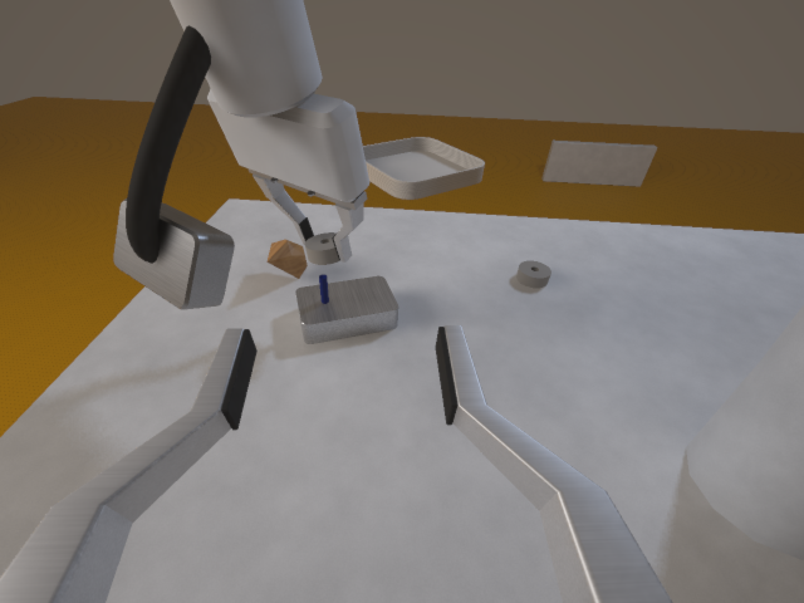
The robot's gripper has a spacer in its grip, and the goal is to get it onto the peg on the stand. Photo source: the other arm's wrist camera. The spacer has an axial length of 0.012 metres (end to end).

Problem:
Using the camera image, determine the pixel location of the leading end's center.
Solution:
(327, 255)
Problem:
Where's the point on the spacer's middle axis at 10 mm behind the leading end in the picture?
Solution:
(325, 244)
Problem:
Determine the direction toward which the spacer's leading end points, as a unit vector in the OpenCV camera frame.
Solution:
[0.09, 0.83, 0.56]
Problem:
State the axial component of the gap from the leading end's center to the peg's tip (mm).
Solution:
16.9
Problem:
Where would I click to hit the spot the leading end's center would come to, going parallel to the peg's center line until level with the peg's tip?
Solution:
(329, 273)
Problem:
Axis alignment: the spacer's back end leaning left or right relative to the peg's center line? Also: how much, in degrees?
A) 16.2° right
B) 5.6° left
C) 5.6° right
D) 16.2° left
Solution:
B
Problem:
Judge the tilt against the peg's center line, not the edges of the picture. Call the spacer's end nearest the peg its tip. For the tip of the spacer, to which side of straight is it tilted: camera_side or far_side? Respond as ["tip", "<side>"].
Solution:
["tip", "camera_side"]
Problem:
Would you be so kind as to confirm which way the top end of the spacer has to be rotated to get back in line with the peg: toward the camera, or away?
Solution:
Toward
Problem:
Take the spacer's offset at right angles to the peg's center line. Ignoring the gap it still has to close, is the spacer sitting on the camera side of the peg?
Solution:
No
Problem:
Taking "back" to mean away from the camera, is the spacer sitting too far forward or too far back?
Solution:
too far back
